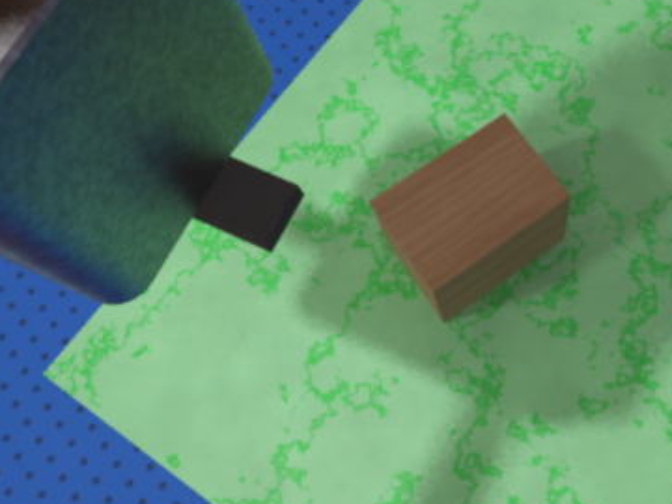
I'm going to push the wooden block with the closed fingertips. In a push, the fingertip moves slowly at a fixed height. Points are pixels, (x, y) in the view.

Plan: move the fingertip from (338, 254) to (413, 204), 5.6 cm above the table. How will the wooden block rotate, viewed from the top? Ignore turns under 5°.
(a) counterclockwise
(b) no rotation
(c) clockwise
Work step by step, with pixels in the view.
In the view, it goes mostly right.
The center of mass is at (473, 221). Projected to the push's height, it's at (470, 202).
The push's line passes above the center of mass.
Pushing right, above the center of mass, turns it clockwise.
Answer: c
